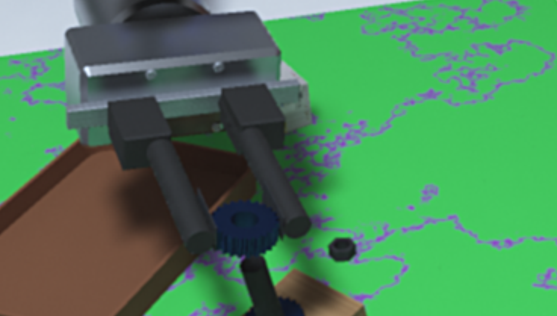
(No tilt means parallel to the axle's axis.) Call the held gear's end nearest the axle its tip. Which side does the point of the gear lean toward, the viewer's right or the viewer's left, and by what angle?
The viewer's left, 17°

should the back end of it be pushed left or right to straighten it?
left
